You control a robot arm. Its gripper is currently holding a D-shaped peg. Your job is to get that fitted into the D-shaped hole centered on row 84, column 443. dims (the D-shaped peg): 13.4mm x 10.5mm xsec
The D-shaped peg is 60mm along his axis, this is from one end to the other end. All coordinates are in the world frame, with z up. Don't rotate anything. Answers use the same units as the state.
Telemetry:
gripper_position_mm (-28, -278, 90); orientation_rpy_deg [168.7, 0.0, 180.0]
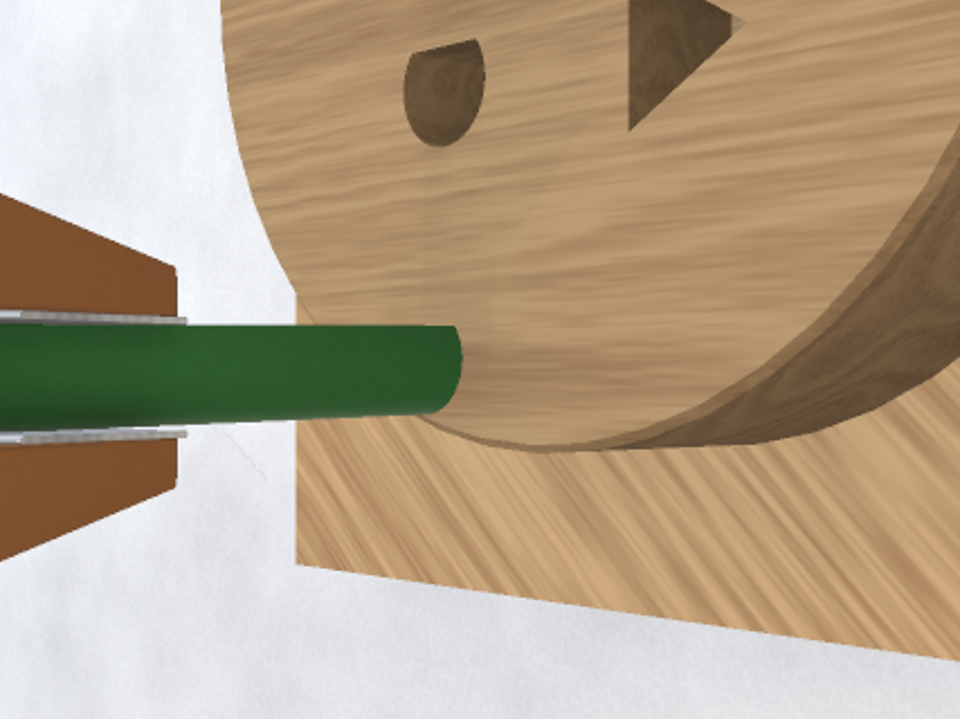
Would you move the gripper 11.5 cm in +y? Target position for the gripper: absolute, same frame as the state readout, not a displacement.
(-28, -163, 90)
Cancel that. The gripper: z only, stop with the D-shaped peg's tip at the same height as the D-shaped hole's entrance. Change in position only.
(0, 0, -4)
